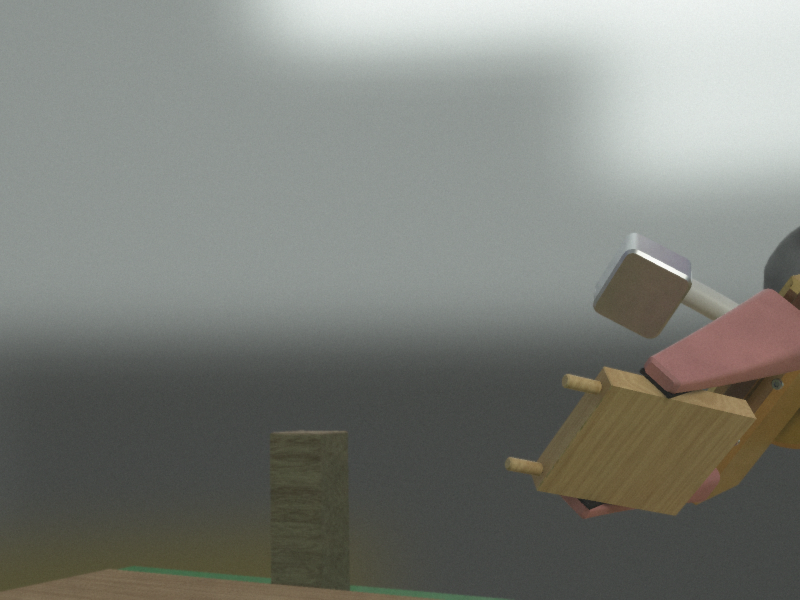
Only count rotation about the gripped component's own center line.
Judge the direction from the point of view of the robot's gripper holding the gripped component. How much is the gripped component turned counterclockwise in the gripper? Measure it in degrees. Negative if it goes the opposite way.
3
